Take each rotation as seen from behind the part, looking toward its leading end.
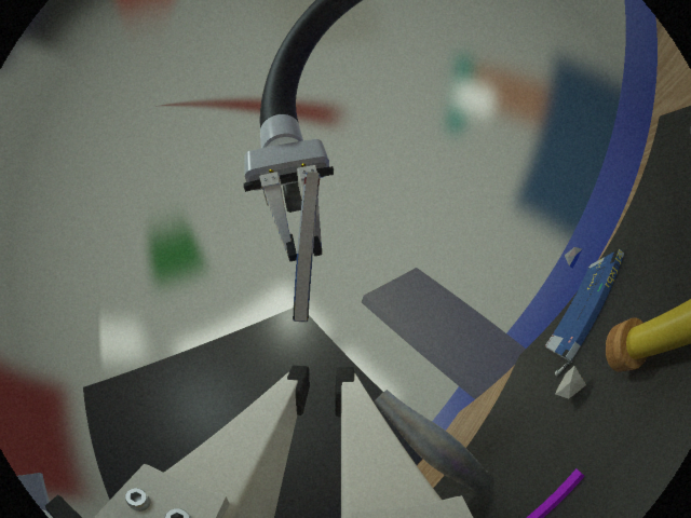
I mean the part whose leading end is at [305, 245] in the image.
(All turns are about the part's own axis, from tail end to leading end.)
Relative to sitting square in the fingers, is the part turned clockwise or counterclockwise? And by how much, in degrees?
17 degrees counterclockwise
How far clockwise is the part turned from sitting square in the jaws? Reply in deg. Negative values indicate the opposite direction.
-17
